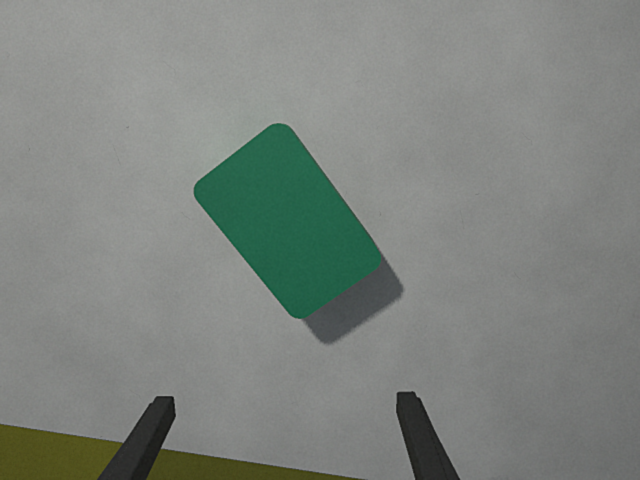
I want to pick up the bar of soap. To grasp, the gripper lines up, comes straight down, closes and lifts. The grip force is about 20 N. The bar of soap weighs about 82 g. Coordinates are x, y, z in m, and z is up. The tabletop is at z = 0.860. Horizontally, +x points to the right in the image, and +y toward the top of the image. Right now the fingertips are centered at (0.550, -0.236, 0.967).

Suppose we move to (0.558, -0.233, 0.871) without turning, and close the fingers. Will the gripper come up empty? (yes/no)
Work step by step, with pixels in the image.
Open fingertips: (245, 287) and (378, 285)
Their height above the table: 0.011 m
Way in: clear.
The fingers overlap it by 0.013 m from their tips.
They meet a corner or a slope.
That's too steep for friction to hold.
Answer: yes

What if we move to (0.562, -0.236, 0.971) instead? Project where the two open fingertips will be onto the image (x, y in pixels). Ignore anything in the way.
(209, 413) and (435, 409)

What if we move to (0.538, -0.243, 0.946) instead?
(157, 391) and (349, 388)

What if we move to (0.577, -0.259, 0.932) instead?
(274, 405) and (445, 402)

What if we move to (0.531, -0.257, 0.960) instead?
(126, 450) and (330, 446)
